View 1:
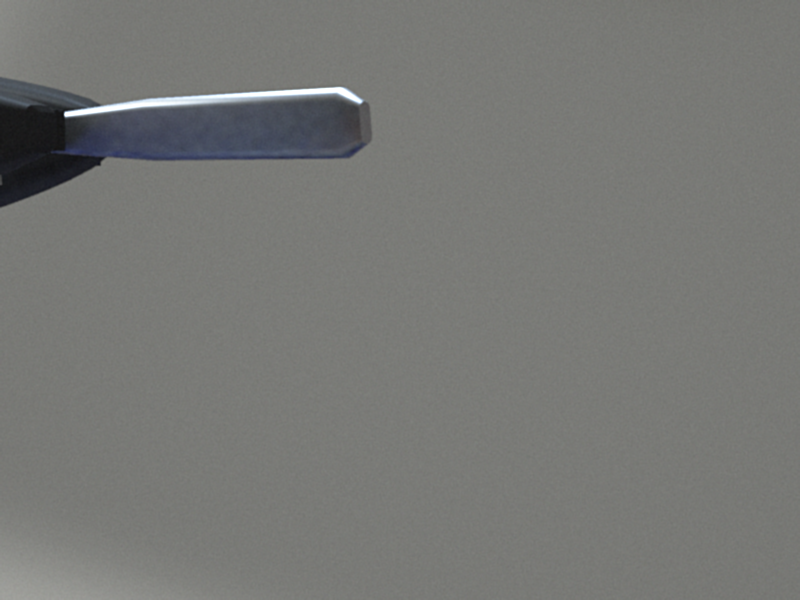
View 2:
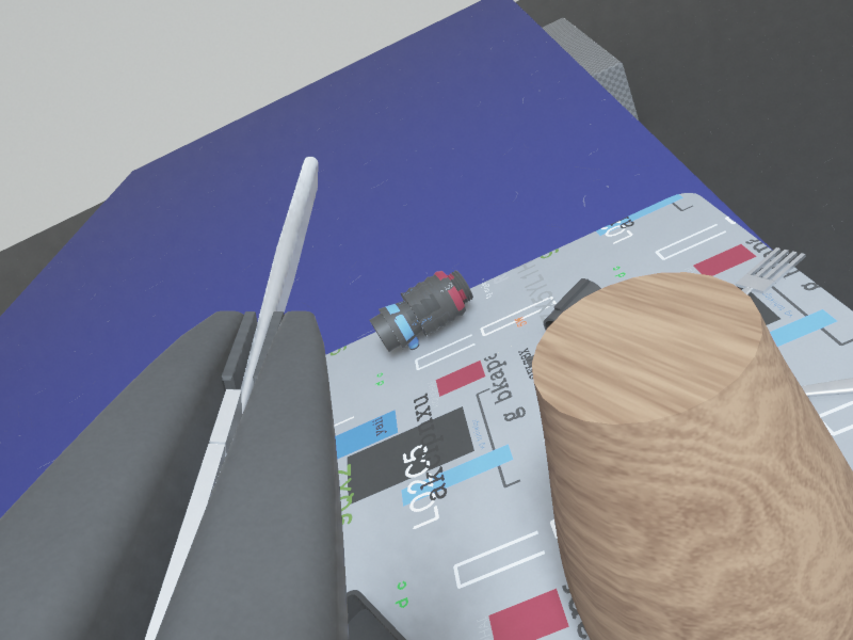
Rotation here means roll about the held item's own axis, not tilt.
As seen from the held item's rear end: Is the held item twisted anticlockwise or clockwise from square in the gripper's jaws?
clockwise
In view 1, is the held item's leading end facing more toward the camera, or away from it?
toward
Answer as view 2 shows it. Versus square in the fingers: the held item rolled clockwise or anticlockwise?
clockwise
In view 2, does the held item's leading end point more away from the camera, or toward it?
away
